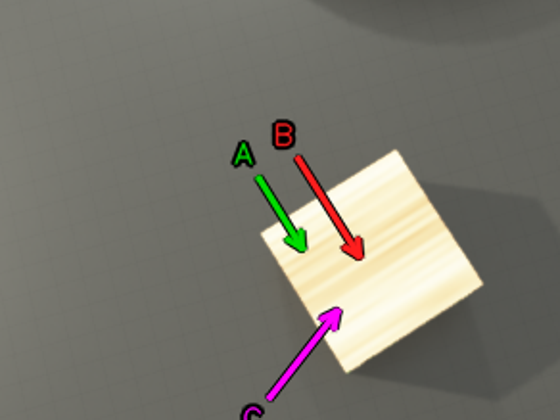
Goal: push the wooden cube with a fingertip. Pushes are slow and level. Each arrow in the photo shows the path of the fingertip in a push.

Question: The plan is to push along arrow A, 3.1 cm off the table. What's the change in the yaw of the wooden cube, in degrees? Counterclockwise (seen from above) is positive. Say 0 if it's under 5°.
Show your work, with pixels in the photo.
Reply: The push goes from [258, 178] to [302, 248].
In the photo, it goes mostly down.
The center of mass is at [370, 266].
The push's line passes left of the center of mass.
Pushing down, left of the center of mass, turns it counterclockwise.
Answer: 13
